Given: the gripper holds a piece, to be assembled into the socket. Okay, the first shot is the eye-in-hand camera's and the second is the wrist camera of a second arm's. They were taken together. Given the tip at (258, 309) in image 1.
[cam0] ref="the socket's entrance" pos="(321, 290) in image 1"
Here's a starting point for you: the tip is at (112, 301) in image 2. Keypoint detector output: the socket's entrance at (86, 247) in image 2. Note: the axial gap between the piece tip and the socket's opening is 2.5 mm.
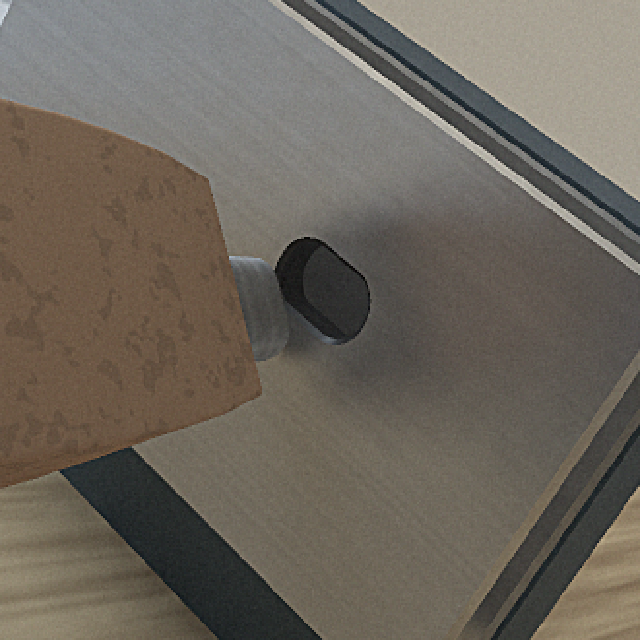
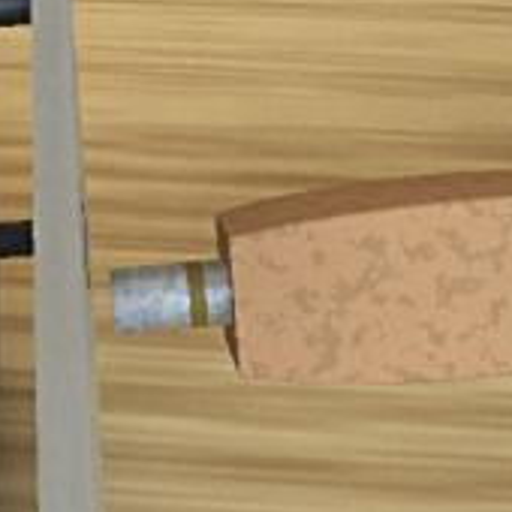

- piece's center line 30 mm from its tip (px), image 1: (18, 309)
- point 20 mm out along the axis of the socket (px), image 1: (182, 290)
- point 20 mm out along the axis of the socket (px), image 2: (265, 236)
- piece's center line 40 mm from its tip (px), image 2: (463, 268)
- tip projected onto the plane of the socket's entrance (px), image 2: (89, 302)
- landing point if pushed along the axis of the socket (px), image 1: (274, 309)
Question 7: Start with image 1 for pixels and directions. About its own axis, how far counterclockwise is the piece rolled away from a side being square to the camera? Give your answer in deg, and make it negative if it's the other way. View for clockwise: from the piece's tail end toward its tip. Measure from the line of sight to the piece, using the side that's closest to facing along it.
17
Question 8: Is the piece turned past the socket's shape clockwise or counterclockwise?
clockwise
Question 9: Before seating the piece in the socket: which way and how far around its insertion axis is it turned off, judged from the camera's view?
clockwise 37°
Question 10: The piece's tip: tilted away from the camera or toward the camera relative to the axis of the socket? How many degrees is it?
away, 1 deg
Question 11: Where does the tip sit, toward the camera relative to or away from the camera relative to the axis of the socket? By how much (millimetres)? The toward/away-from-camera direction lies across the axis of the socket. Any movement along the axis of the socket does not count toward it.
away, 6 mm
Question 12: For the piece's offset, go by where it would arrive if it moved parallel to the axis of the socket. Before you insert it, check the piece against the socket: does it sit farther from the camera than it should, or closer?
Farther
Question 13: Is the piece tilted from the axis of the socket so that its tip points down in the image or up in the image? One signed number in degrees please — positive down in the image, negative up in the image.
1
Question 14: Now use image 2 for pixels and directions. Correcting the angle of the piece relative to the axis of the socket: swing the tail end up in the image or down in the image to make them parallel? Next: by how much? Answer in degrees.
down, 1 deg
